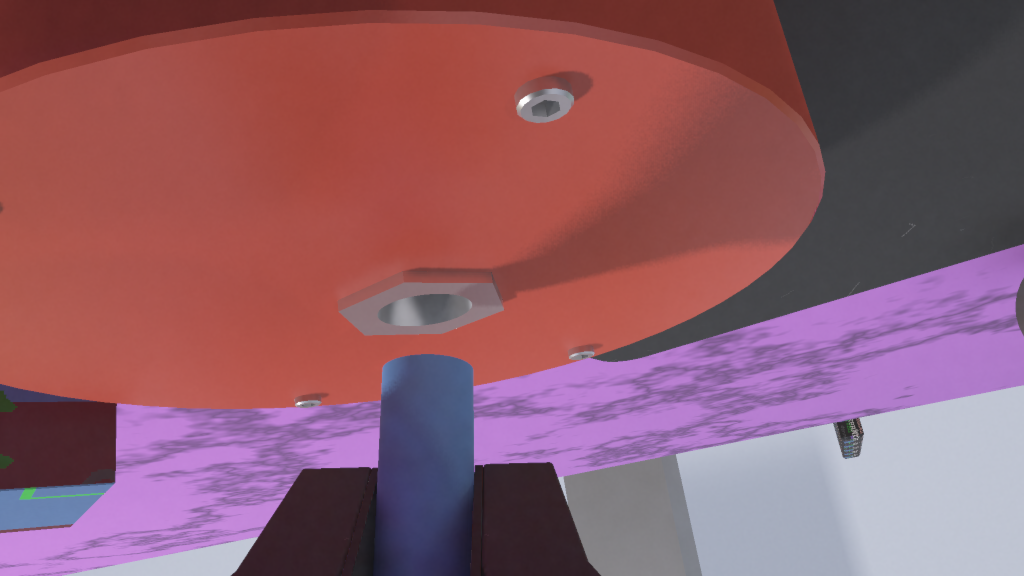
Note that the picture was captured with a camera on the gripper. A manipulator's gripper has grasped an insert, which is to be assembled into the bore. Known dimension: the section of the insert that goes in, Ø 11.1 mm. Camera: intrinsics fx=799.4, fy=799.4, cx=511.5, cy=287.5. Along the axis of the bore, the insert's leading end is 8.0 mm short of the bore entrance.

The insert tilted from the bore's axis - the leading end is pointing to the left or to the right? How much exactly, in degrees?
7 degrees right

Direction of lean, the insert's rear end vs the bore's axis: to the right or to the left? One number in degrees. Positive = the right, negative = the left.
-7

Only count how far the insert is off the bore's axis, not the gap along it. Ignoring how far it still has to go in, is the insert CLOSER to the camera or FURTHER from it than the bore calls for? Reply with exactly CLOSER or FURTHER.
CLOSER

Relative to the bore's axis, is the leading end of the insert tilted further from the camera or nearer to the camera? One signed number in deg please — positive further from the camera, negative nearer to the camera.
6
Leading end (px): (428, 370)
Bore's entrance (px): (425, 310)
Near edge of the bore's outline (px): (423, 294)
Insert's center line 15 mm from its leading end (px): (425, 494)
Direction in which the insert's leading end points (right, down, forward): [-0.03, -0.90, 0.44]
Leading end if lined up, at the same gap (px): (432, 371)
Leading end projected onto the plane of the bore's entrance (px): (420, 309)
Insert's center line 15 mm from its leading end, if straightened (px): (442, 495)
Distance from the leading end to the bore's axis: 1.0 mm
